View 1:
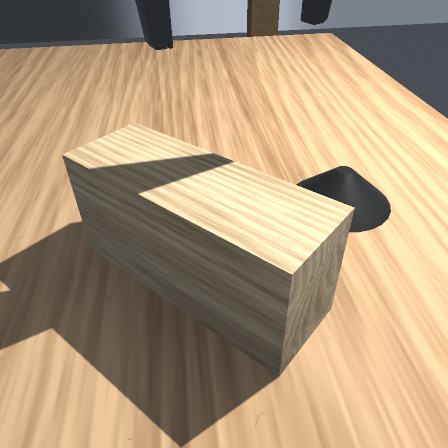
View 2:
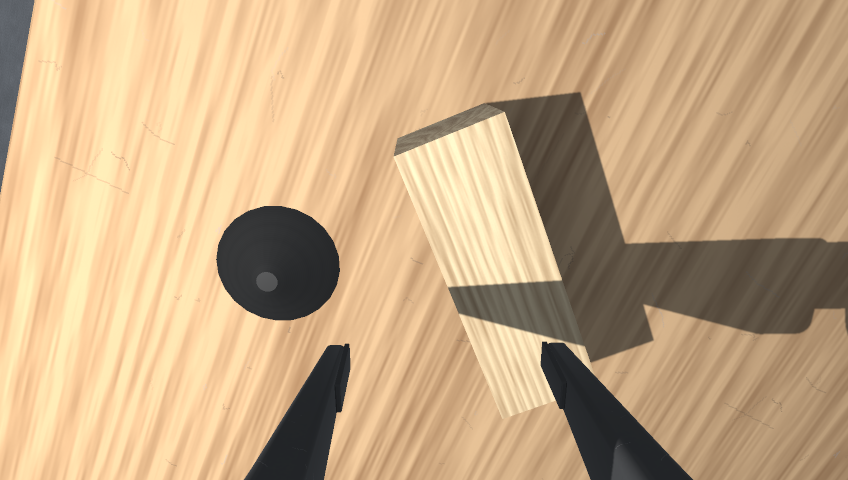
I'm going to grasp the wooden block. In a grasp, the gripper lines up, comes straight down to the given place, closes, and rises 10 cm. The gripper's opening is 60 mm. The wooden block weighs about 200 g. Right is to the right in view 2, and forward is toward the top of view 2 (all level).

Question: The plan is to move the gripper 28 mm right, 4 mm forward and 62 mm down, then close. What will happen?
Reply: It's held firmly, and lifts cleanly.

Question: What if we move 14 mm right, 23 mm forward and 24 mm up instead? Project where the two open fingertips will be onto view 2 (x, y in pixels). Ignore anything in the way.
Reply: (391, 320) and (622, 318)

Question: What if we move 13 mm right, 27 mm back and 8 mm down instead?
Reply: (393, 412) and (567, 410)
